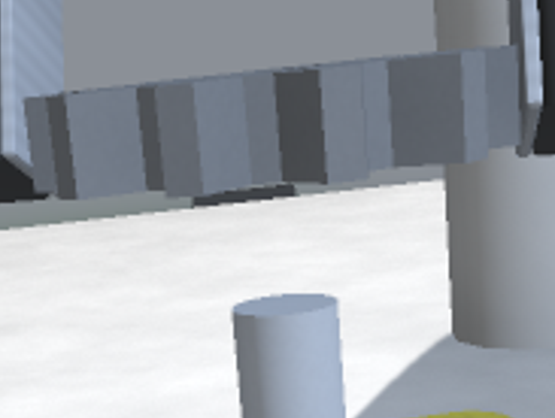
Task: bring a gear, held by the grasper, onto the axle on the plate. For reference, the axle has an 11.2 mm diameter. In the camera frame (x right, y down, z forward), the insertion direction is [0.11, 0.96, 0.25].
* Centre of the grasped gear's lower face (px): (272, 165)
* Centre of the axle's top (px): (284, 304)
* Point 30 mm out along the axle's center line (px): (260, 10)
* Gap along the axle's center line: 0.015 m
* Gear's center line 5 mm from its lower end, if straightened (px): (268, 115)
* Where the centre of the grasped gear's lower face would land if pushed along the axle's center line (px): (283, 304)
